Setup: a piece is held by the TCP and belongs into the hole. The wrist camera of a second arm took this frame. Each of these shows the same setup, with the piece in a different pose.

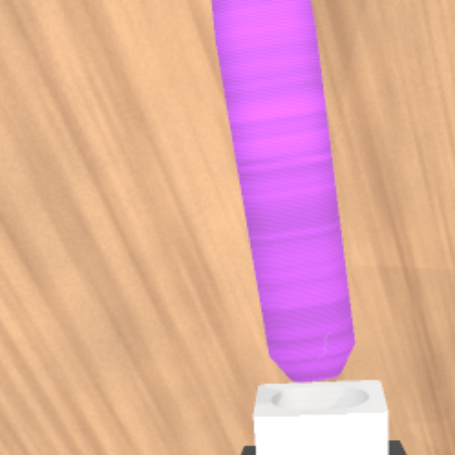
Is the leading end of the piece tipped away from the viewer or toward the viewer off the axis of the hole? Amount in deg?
away, 1°
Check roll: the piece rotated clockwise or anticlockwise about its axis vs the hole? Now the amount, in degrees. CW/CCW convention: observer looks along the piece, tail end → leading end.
0°

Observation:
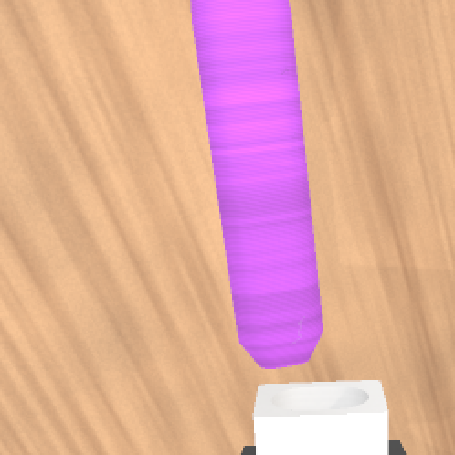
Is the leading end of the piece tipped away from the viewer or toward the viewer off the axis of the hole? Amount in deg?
0°
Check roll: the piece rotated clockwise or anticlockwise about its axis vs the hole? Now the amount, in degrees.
anticlockwise, 13°

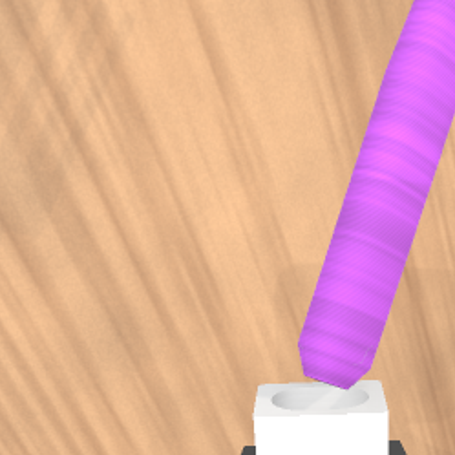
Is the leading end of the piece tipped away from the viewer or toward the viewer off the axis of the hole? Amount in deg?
toward, 20°
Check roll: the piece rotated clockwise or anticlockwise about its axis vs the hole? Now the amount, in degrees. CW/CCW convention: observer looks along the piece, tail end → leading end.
anticlockwise, 37°
